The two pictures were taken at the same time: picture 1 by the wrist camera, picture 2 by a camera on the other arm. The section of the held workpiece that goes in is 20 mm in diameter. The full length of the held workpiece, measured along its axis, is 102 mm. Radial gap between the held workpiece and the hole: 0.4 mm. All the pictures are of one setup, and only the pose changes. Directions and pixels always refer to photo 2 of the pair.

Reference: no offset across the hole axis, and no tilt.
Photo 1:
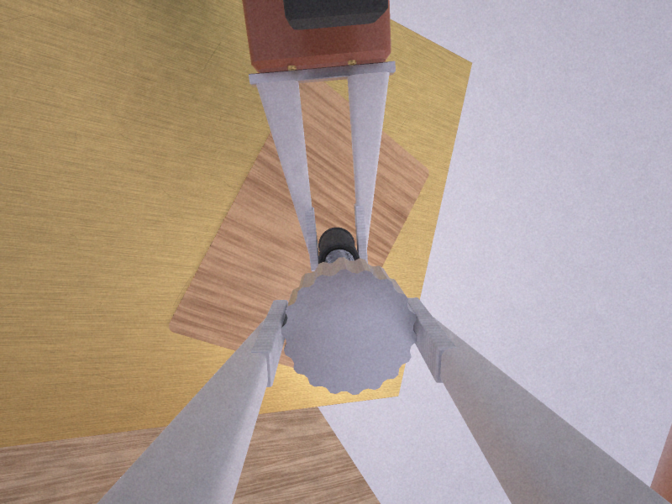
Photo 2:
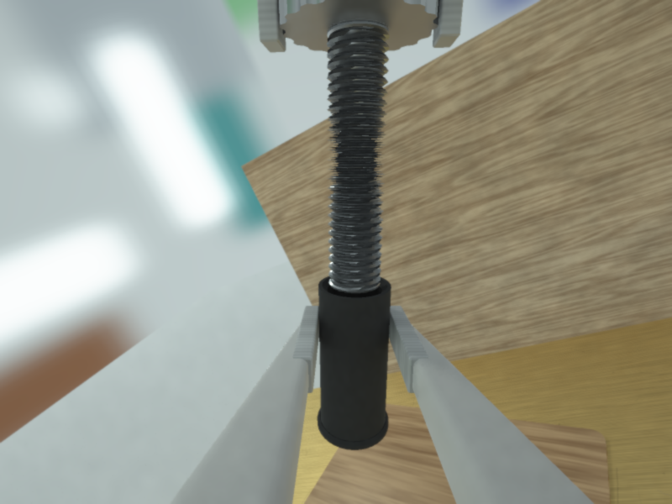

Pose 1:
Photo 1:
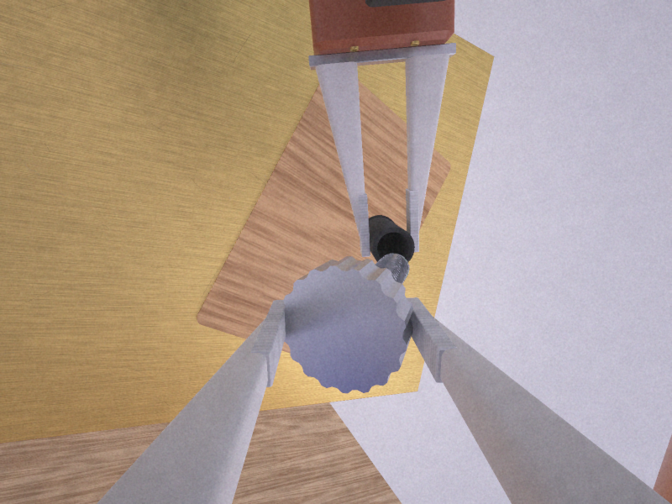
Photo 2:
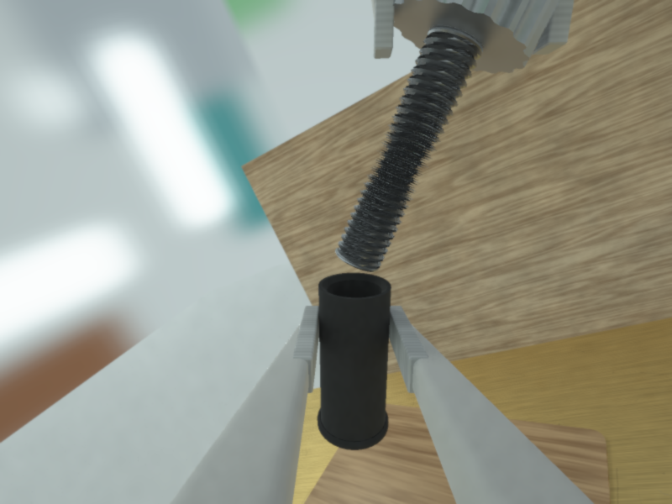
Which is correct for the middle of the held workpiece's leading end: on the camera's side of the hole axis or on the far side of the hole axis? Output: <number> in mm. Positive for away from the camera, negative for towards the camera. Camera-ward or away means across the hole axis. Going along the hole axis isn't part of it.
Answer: 11.4
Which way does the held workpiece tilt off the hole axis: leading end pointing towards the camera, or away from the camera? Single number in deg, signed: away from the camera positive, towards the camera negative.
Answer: 2
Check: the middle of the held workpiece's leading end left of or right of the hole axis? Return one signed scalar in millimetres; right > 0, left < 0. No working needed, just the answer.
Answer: 0.7
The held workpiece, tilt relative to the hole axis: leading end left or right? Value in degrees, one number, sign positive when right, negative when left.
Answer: -22
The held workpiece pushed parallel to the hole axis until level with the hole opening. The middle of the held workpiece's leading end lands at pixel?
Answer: (356, 274)

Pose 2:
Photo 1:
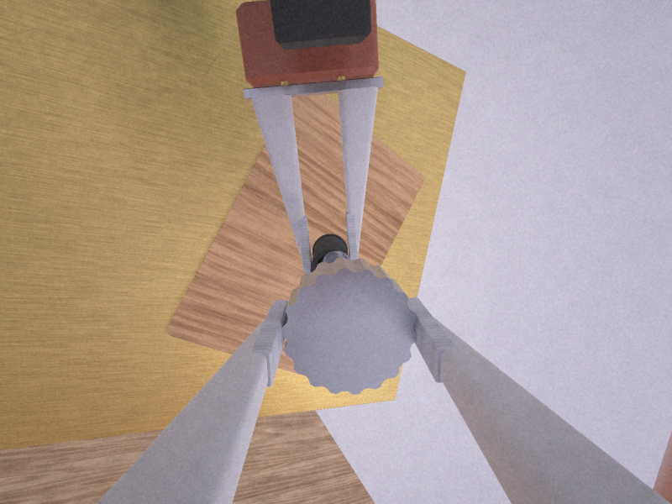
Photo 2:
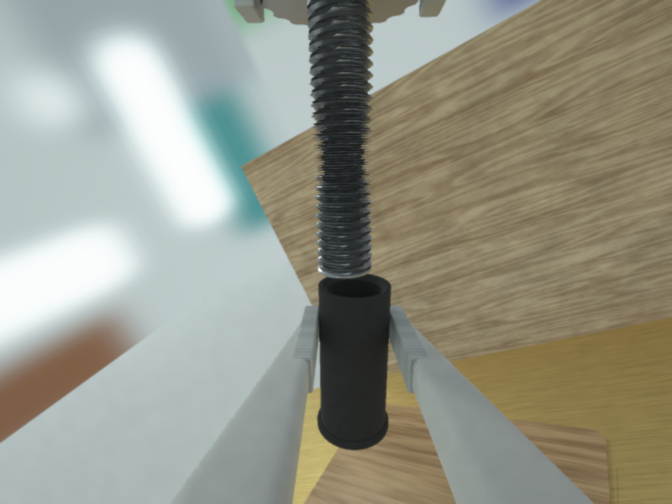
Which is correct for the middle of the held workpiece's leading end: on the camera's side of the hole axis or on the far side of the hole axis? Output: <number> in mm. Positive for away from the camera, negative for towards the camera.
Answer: -4.7
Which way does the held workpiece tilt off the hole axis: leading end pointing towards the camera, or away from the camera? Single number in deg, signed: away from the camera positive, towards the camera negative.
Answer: 0
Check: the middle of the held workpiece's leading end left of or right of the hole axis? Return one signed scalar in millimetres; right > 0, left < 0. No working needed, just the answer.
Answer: -3.7
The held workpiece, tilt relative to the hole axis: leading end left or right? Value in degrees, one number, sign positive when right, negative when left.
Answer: 1
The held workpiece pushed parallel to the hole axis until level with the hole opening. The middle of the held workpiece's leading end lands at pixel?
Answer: (344, 289)

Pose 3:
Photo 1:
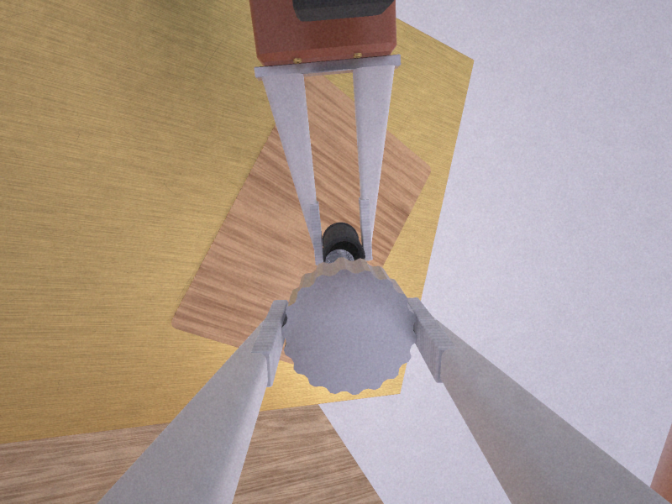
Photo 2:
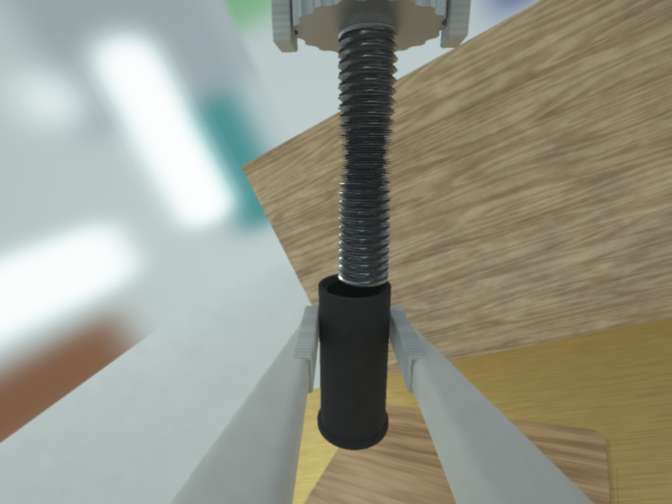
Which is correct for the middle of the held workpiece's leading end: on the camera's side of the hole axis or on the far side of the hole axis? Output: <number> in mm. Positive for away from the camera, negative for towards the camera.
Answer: 3.8
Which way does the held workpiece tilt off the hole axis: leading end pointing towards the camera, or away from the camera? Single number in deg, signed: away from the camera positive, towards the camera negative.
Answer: 0
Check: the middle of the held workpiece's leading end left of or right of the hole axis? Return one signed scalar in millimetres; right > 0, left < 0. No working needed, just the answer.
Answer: 3.2
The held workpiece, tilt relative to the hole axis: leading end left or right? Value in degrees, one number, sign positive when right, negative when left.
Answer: 0
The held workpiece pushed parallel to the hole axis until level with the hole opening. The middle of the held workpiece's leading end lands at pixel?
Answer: (363, 281)
